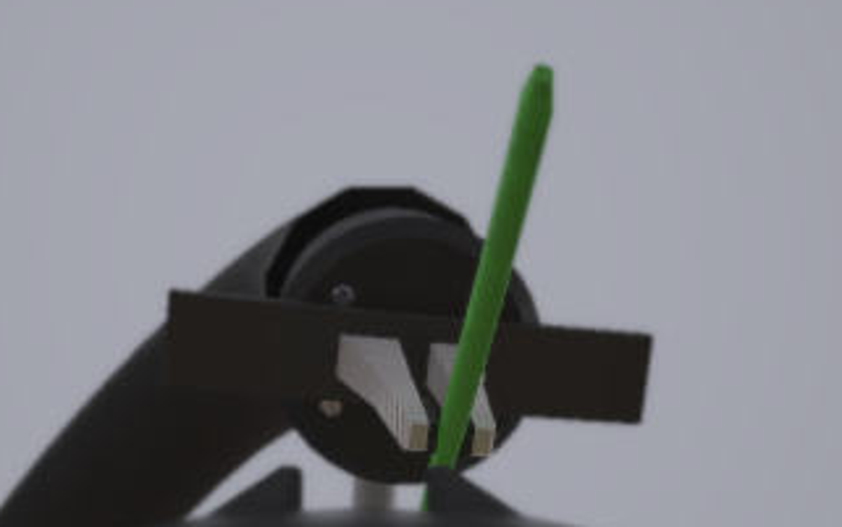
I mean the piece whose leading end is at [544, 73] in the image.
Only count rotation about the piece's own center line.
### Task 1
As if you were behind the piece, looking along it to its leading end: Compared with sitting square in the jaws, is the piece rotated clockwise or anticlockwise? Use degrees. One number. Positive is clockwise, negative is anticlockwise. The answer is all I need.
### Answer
-6
